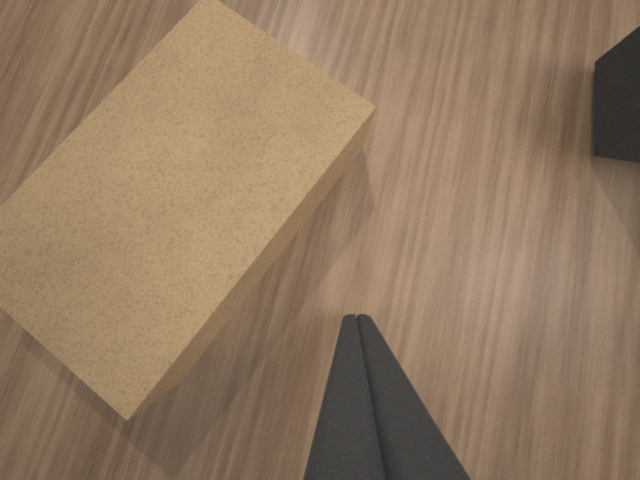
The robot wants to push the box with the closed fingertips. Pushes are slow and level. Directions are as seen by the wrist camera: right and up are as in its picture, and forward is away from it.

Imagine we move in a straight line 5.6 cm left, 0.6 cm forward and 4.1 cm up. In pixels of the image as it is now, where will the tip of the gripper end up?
(222, 217)

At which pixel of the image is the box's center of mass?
(192, 194)

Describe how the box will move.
It slides along with almost no turn.

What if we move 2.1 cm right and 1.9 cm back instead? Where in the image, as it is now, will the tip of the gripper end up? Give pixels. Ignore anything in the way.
(429, 334)

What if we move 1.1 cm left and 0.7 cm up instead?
(328, 301)

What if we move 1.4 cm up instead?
(356, 282)

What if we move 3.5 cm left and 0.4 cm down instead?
(269, 326)
